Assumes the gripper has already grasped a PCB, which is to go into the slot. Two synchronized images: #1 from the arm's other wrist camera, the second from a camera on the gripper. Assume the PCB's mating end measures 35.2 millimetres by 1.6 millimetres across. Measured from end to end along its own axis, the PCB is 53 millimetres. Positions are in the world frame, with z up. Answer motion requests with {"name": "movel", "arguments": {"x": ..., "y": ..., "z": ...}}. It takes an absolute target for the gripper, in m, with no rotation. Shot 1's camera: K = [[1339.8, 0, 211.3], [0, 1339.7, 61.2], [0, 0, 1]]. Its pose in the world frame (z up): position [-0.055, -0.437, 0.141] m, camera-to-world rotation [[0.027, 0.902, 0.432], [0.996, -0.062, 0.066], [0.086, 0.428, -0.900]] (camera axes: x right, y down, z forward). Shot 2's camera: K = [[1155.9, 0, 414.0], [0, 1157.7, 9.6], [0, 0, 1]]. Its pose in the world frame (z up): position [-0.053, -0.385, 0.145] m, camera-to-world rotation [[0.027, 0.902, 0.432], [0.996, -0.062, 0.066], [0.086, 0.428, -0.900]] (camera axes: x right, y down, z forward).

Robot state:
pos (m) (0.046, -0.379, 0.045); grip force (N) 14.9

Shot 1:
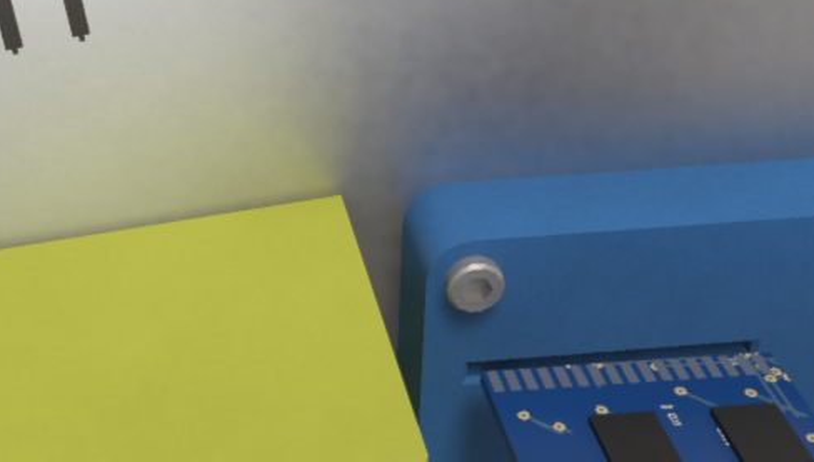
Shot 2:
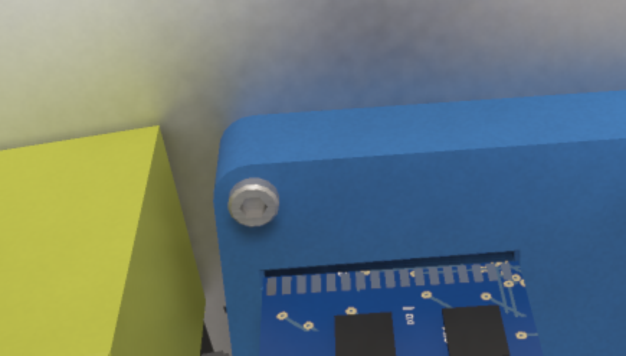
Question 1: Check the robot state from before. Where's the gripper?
(0.046, -0.379, 0.045)

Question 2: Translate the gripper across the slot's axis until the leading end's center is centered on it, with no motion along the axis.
{"name": "movel", "arguments": {"x": 0.048, "y": -0.379, "z": 0.045}}
